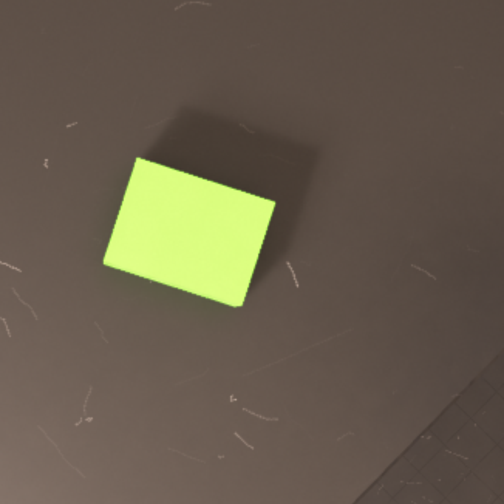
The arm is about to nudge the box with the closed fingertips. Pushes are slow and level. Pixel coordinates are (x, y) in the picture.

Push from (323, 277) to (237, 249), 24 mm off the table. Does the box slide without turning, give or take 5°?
Yes
